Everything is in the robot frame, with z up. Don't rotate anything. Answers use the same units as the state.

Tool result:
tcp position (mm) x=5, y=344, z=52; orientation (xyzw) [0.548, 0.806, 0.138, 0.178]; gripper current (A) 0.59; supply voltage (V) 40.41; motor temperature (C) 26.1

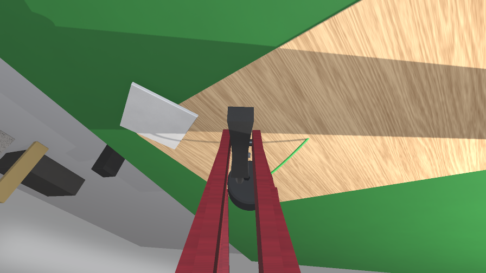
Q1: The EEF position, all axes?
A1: x=5, y=344, z=52

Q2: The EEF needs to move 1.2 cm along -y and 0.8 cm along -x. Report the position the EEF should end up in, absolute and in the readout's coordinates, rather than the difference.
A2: x=-3, y=332, z=52
